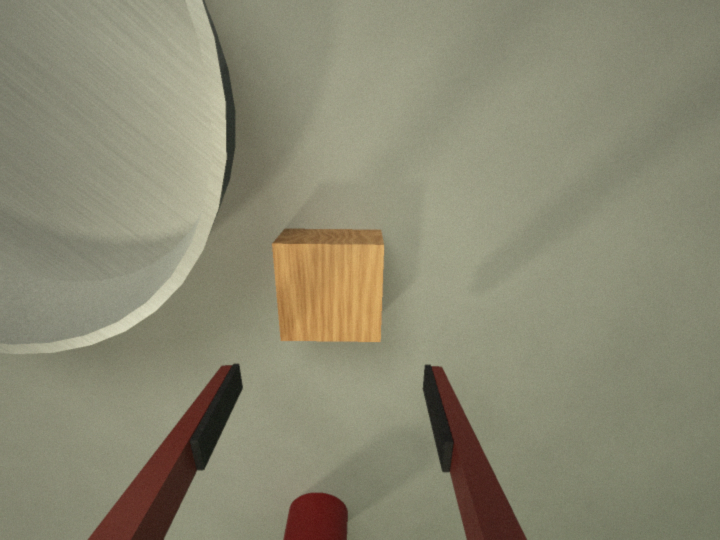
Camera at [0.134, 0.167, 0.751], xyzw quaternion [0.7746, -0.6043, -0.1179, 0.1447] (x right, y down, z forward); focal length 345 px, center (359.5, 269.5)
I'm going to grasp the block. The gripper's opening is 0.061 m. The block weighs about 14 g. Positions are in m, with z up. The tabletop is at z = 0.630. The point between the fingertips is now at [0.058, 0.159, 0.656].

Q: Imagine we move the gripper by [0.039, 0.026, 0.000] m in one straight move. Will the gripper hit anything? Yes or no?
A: Yes
